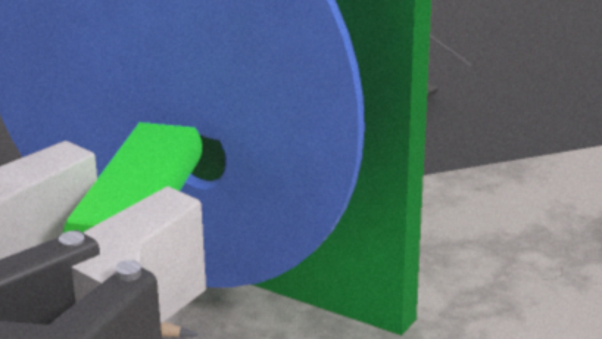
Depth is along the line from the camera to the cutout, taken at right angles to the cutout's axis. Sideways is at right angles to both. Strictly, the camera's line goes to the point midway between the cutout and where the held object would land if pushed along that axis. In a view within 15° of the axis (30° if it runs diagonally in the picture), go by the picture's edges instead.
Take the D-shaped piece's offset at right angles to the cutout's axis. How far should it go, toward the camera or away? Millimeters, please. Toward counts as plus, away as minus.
-4.5 mm

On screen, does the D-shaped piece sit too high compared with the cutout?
Yes

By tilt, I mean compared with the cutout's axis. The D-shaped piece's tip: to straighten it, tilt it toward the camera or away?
Toward, by 15°.

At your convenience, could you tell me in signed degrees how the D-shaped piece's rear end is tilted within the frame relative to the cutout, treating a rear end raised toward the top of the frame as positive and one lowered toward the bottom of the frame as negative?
-12°

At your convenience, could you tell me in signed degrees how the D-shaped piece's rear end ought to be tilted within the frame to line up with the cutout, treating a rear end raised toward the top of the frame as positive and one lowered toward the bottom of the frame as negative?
+12°
